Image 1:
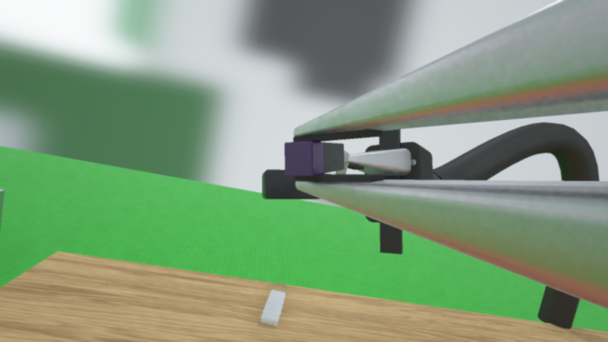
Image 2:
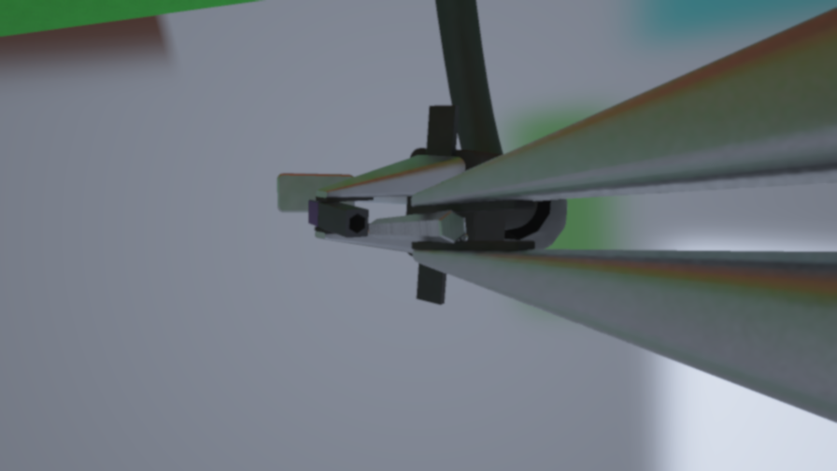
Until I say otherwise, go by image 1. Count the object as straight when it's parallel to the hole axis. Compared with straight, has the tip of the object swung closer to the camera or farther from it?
closer

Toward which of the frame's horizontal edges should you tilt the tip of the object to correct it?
Toward the bottom edge

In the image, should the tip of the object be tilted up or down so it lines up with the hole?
down

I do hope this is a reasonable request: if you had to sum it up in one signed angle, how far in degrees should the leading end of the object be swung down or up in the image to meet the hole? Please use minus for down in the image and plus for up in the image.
-9°
